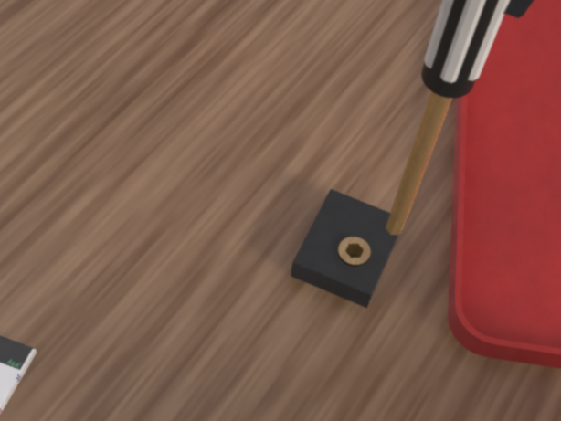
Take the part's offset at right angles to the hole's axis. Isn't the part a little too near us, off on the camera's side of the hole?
Yes
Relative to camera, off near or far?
Near
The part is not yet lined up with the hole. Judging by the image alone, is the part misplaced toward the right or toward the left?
Toward the right
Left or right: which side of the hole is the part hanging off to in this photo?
right
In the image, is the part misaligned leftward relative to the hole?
No
